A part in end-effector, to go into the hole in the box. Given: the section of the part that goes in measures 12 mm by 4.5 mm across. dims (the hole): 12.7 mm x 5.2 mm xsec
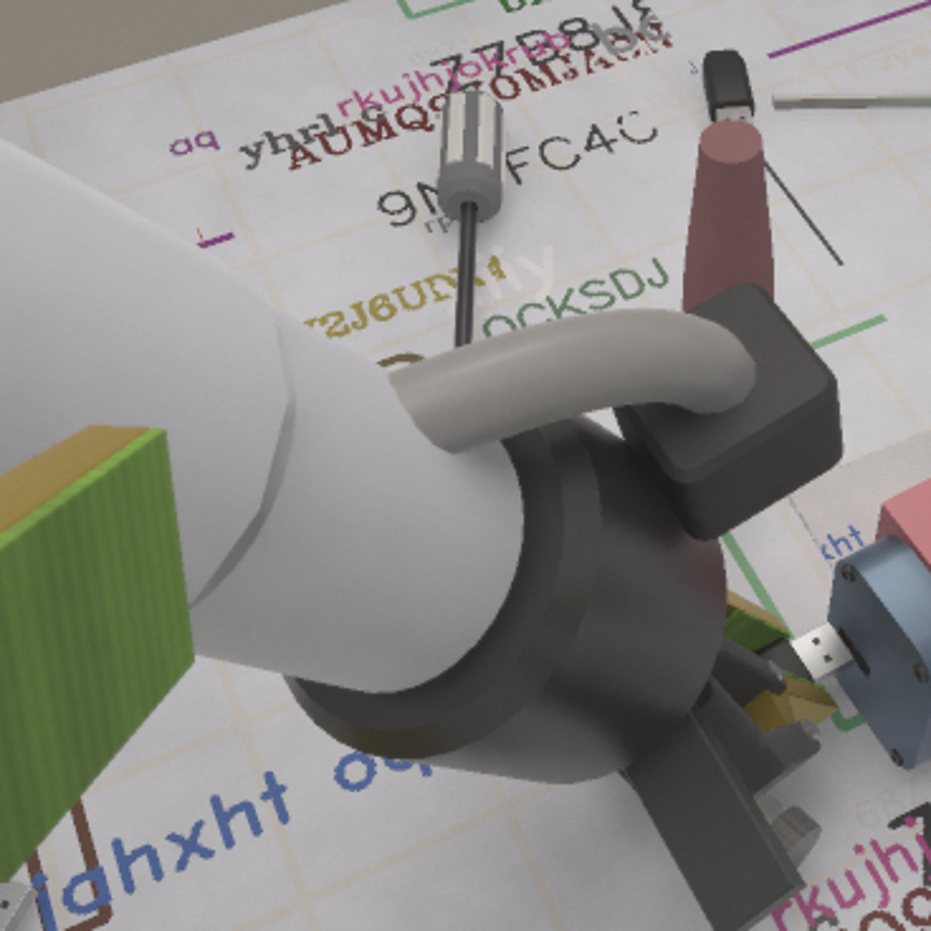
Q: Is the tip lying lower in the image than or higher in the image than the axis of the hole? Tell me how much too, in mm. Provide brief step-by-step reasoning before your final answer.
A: Tip at (841, 643), hole at (853, 652)
Gap along the axis ≈ 1.3 mm
Pushed straight in, it lands at (845, 640)
Its miss has a component of 13.8 px toward the top of the picture
Scale that way ≈ 4.09 px/mm
Offset = 13.8 / 4.09 = 3.4 mm
Answer: higher, 3.4 mm
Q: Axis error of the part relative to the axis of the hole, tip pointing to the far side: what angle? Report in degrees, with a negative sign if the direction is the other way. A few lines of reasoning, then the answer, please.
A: If it were straight, the part would be seen about 72° from end-on
It's seen about 75° from end-on
Its rear end leans 75 - 72 = 3° to the far side, so its tip points to the near side
Answer: -3
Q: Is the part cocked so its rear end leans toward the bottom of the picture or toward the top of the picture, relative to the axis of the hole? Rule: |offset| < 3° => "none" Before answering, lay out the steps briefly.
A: Tip at (841, 643)
10 mm back along its center line: (806, 661)
If it were straight, that would be at (807, 661)
The difference has a component of 0.1 px toward the bottom of the picture
At about 4.11 px/mm, that's 0.1 / 4.11 = 0.0 mm
Its rear end leans asin(0.0 / 10) = 0° that way
Answer: none
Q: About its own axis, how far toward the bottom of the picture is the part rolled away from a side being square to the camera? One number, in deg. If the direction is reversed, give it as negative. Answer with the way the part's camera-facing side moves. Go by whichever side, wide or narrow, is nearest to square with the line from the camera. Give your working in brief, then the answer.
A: Across its tip, its midline runs from (828, 624) to (854, 662)
Square to the camera, that would run from (829, 621) to (853, 664)
So it's rolled about 21° toward the top of the picture
Answer: -21
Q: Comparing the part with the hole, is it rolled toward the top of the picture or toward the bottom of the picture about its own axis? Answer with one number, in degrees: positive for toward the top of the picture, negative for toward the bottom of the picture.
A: -1
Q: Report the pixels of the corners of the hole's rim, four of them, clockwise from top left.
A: (840, 627), (869, 667), (867, 676), (838, 637)
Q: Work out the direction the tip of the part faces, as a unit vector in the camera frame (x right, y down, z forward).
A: [0.87, -0.44, 0.24]
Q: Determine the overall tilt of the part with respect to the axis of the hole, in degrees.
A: 3°
